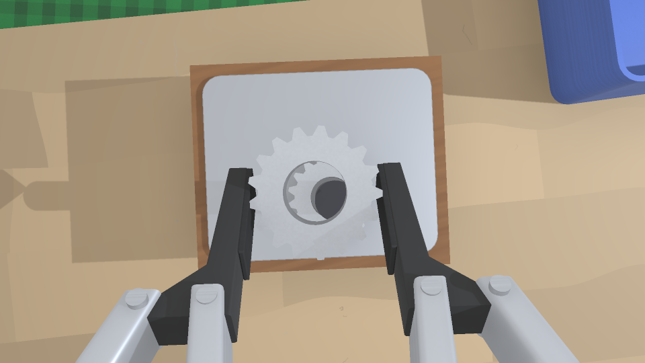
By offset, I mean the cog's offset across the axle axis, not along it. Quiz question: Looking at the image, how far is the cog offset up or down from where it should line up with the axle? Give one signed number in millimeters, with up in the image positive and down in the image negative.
+3.4 mm

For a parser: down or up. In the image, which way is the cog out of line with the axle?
up

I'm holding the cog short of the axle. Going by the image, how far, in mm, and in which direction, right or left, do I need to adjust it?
6.3 mm, right
